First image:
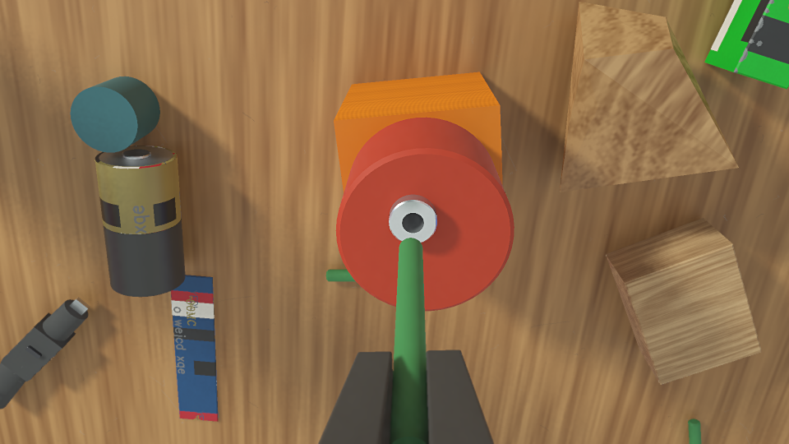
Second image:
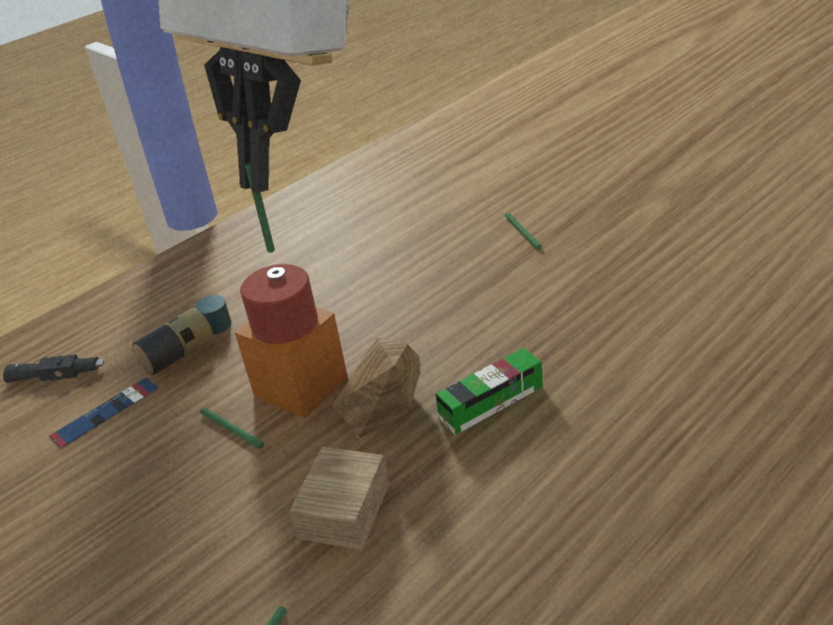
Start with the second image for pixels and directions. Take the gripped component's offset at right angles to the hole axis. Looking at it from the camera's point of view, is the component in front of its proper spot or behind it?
behind
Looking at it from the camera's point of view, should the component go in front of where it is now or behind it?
front
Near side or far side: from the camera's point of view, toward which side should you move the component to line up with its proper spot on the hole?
Near side
